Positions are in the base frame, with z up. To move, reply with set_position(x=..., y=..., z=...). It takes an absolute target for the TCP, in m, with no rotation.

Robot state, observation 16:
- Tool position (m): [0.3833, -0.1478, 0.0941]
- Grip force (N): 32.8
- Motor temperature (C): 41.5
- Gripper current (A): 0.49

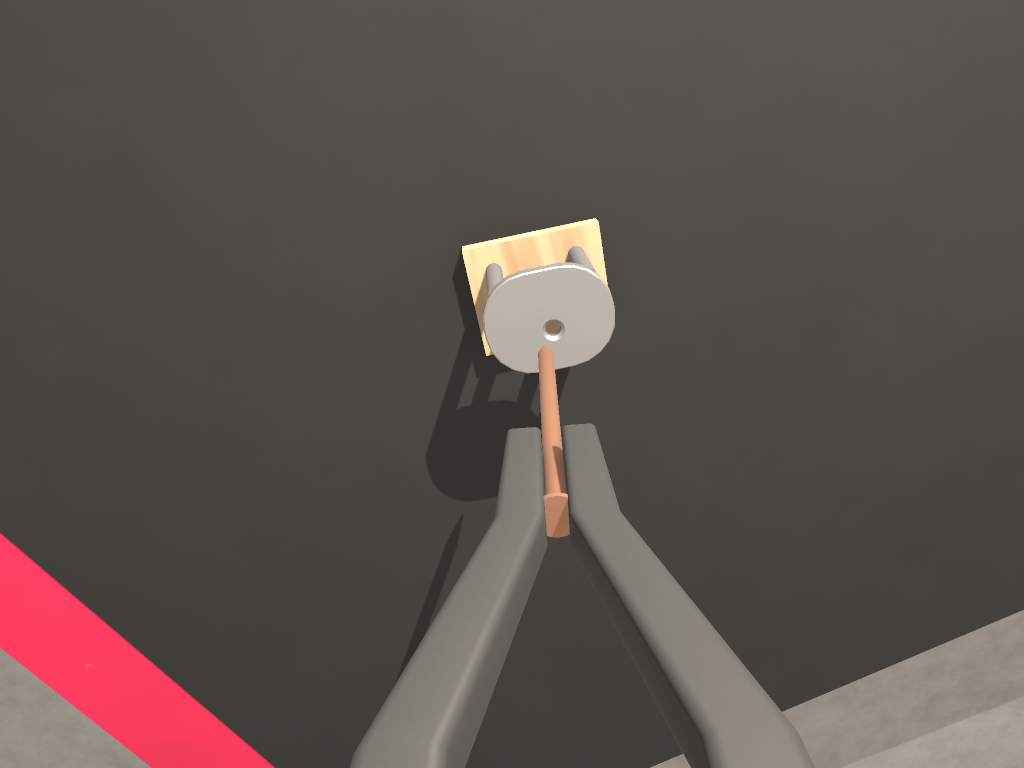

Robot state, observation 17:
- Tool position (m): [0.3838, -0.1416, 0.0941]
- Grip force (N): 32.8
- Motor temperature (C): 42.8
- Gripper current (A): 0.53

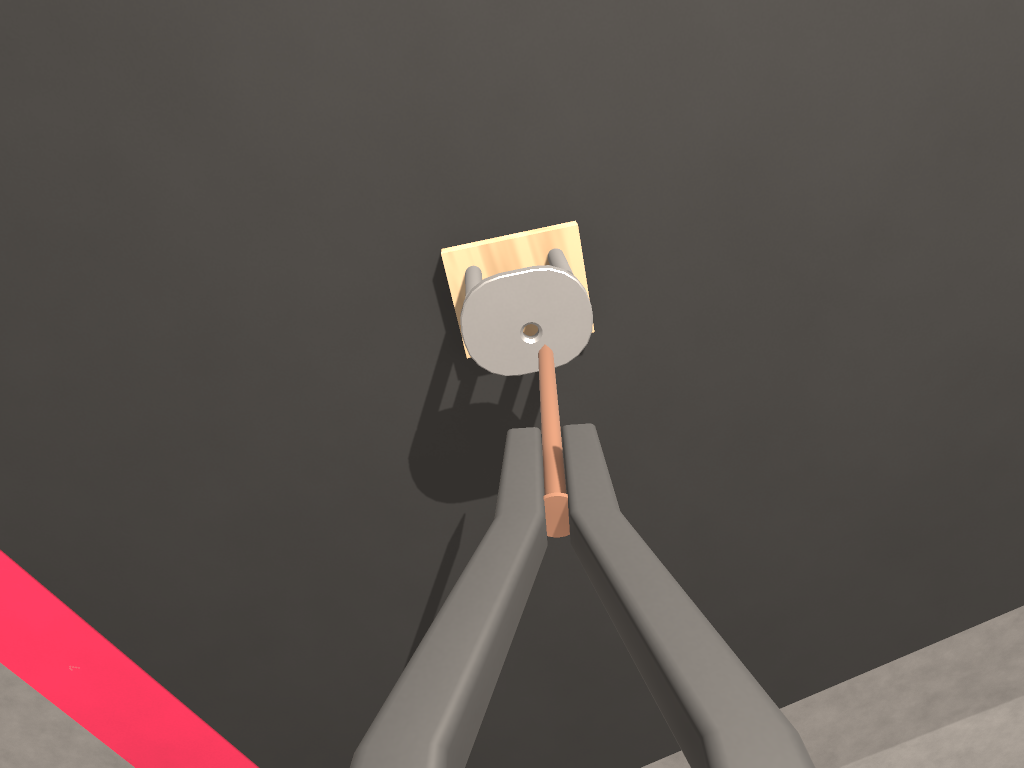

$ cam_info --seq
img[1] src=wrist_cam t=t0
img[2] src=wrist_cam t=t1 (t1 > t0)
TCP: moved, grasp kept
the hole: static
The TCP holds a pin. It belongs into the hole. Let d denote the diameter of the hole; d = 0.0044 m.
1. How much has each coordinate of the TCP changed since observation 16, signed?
[0.0005, 0.0062, 0.0000]
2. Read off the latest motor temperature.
42.8 C
